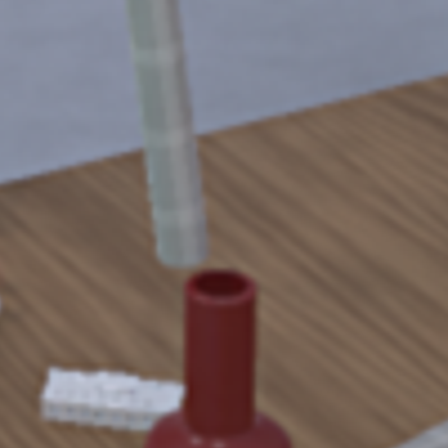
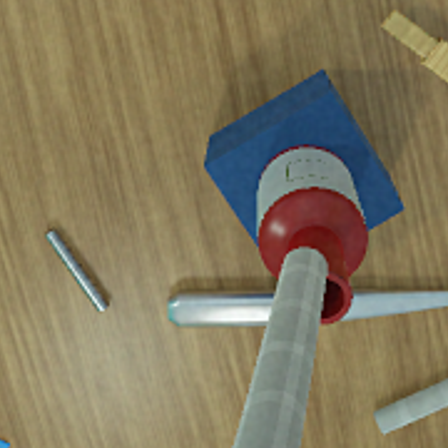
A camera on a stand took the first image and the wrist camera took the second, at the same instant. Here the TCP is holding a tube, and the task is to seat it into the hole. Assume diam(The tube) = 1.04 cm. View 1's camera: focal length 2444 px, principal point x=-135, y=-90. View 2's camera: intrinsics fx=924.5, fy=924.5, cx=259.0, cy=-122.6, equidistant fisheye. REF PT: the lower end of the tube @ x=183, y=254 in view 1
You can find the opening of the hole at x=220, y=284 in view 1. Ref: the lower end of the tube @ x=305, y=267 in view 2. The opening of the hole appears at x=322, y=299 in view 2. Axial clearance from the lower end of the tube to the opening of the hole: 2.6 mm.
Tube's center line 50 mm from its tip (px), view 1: x=156, y=35
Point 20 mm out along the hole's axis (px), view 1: x=222, y=195
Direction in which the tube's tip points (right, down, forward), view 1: [0.16, 0.91, 0.38]
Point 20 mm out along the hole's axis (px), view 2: x=327, y=337
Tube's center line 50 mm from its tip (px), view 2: x=282, y=374
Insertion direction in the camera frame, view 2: [0.00, 0.01, 1.00]
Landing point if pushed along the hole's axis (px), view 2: x=304, y=263
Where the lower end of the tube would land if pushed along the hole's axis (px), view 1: x=183, y=265
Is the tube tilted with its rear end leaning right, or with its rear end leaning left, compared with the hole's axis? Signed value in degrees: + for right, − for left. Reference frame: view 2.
-7
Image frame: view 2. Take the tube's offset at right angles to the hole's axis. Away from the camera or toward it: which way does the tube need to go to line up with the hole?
away
